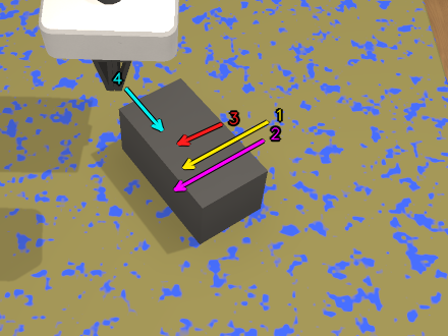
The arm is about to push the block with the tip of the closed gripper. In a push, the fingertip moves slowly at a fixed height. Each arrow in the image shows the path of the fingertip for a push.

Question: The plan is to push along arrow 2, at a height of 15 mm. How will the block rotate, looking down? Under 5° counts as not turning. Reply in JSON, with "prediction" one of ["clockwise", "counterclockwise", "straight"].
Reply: {"prediction": "clockwise"}
